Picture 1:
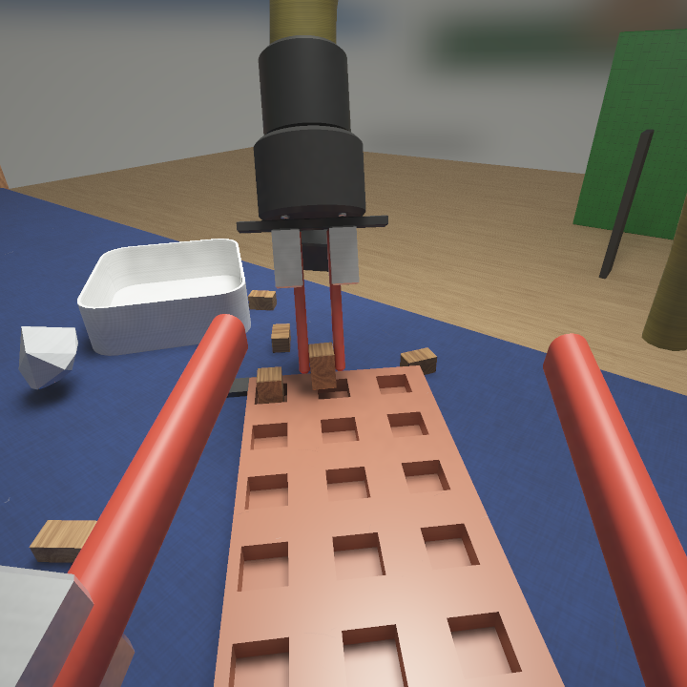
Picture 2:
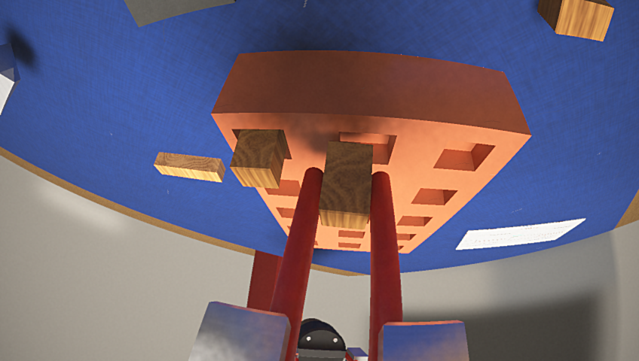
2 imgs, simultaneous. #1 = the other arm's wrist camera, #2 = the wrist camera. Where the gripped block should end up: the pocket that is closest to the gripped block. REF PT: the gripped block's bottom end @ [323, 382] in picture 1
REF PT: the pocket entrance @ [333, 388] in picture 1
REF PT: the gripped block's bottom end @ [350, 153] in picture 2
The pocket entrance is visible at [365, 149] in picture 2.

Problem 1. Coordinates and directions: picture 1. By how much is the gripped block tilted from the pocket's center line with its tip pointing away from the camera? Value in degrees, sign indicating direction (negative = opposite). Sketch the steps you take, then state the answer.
If it were straight, the gripped block would be seen about 54° from end-on
It's seen about 54° from end-on
Its back end leans 54 - 54 = 0°
So: 0
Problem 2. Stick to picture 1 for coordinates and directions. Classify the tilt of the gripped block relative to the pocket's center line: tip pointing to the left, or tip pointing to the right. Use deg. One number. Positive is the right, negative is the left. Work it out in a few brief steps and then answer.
Tip at [323, 382]
20 mm back along its center line: [321, 357]
If it were straight, that would be at [322, 357]
The difference has a component of 1.1 px to the left
At about 1.54 px/mm, that's 1.1 / 1.54 = 0.7 mm
Its back end leans asin(0.7 / 20) = 2° that way, so its tip points to the right
So: +2
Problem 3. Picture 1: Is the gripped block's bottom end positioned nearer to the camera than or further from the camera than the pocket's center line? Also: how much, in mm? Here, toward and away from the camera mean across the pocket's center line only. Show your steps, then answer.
Picture 1: tip at [323, 382], pocket at [333, 388]
Picture 2: tip at [350, 153], pocket at [365, 149]
Let g be the gap along the axis, d the offset away from picture 1's camera, and s the offset to the right in picture 1
s ≈ -6.2 mm
In picture 1 it looks 4.3 mm out along the axis: 0.8 g + 0.6 d + 0.01 s = 4.3
In picture 2 it looks 1.7 mm out along the axis: 0.83 g - 0.55 d + 0.07 s = 1.7
Solving: g = 3.9 mm, d = 2.0 mm
So: Further, 2.0 mm
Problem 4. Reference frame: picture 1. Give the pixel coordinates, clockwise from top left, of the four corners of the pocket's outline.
[316, 380], [347, 378], [350, 397], [318, 399]
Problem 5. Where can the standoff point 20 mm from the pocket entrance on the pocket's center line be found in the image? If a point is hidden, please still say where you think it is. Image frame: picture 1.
[332, 363]
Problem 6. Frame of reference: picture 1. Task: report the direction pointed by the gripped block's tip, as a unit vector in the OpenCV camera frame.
[0.05, 0.85, 0.52]
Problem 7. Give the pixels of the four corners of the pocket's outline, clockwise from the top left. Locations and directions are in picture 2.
[338, 131], [397, 135], [388, 165], [338, 161]
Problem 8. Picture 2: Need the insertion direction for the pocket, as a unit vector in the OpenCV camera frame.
[0.10, -0.89, 0.45]
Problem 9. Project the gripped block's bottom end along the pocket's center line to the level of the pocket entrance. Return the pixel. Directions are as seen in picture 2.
[350, 145]
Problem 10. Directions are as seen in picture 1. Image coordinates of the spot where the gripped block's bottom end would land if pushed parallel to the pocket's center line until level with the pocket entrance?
[324, 387]
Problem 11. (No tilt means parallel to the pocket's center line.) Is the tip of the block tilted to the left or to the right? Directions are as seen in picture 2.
The tip is tilted to the right.
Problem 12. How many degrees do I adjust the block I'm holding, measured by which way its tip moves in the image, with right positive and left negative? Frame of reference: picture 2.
-2°
